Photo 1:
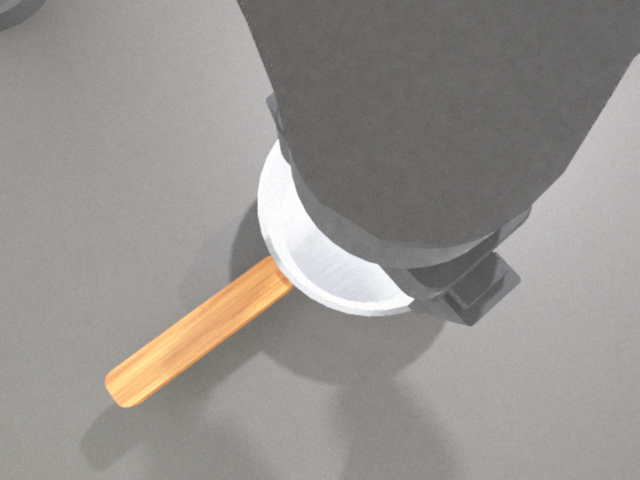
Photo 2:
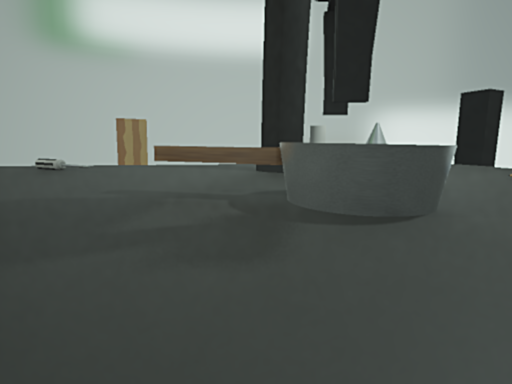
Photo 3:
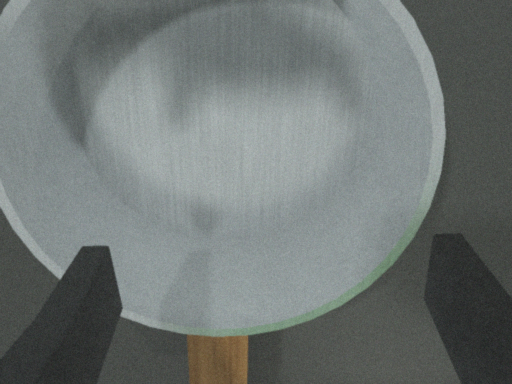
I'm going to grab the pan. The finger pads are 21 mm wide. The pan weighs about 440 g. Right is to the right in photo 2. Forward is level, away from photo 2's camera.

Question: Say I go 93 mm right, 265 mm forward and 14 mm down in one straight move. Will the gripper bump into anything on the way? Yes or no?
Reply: No
